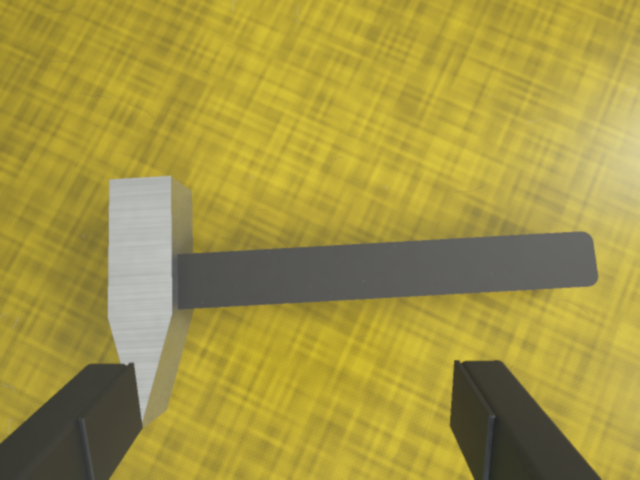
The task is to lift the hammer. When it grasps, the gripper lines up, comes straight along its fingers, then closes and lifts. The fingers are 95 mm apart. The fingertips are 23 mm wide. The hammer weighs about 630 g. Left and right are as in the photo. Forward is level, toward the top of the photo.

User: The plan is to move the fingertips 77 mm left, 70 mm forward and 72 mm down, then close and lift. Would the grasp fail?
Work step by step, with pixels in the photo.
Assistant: Open fingertips: (64, 214) and (248, 212)
Their height above the table: 8 mm
Way in: clear.
The fingers overlap it by 26 mm from their tips.
Width at the pads: 29 mm
Once gripped, the pads press on it head-on.
Weight: about 630 g
Center of mass: (177, 275)
The pads can hold that.
Answer: No

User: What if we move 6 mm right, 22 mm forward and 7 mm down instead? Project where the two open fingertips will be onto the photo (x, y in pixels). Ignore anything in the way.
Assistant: (171, 321) and (460, 318)

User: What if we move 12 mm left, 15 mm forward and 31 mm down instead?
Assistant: (149, 334) and (393, 331)

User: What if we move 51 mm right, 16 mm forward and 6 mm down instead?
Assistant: (307, 339) and (602, 337)

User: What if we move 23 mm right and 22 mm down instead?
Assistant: (231, 379) and (495, 376)

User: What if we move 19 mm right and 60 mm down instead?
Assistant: (243, 359) and (450, 357)

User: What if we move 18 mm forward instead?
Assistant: (142, 334) and (448, 331)

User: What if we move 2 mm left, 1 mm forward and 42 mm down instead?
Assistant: (182, 364) and (412, 362)
